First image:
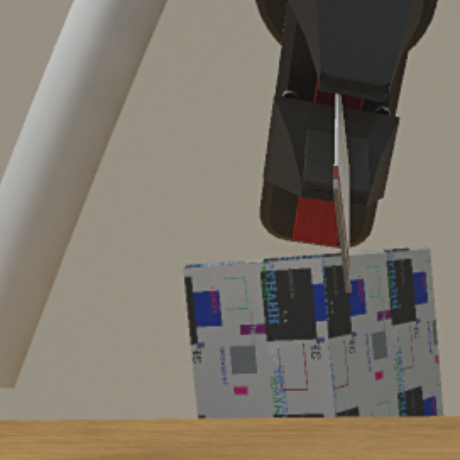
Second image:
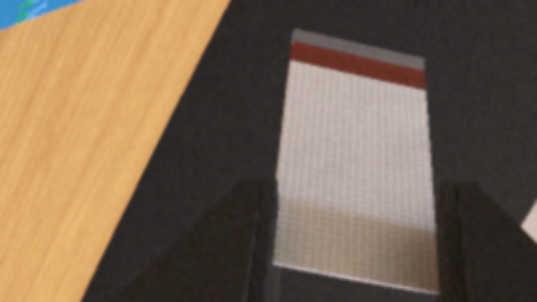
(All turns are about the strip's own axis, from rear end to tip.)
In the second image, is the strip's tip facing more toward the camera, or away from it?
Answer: Away
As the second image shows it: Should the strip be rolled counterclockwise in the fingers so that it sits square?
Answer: Yes
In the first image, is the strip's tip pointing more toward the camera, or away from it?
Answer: Toward
